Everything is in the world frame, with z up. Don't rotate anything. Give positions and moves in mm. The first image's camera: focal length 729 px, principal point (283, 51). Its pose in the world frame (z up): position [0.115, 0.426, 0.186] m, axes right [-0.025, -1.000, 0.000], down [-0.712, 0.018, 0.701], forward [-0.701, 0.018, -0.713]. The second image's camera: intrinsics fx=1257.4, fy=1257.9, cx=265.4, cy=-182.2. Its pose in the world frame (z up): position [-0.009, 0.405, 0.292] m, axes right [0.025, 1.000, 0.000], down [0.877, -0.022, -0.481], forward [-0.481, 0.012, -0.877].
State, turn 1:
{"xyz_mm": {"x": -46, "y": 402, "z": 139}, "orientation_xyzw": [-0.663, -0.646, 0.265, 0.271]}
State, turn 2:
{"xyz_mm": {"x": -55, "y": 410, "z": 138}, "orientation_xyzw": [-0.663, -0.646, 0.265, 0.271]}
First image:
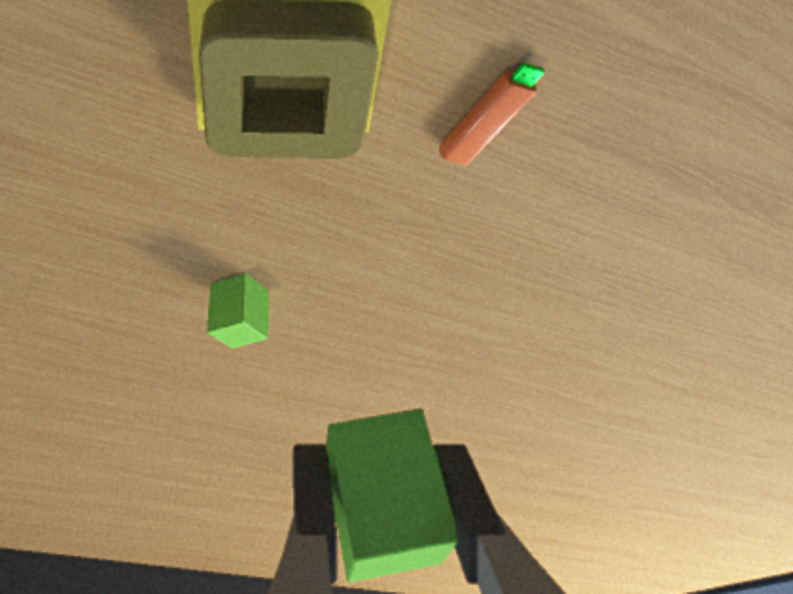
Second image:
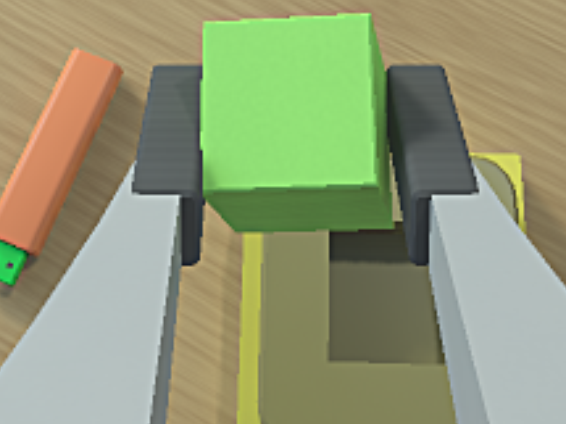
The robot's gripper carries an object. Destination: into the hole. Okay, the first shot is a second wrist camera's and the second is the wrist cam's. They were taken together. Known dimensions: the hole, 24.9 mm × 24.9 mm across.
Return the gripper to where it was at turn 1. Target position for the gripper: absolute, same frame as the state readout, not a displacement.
{"x": -46, "y": 402, "z": 139}
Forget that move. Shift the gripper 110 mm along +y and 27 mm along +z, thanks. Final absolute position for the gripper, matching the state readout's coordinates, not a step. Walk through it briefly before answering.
Now at {"x": -55, "y": 410, "z": 138}
Move by {"x": 0, "y": 110, "z": 27}
x: -55 + 0 = -55
y: 410 + 110 = 520
z: 138 + 27 = 165
Answer: {"x": -55, "y": 520, "z": 165}
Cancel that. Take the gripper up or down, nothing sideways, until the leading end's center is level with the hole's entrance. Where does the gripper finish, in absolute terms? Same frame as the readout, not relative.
{"x": -55, "y": 410, "z": 52}
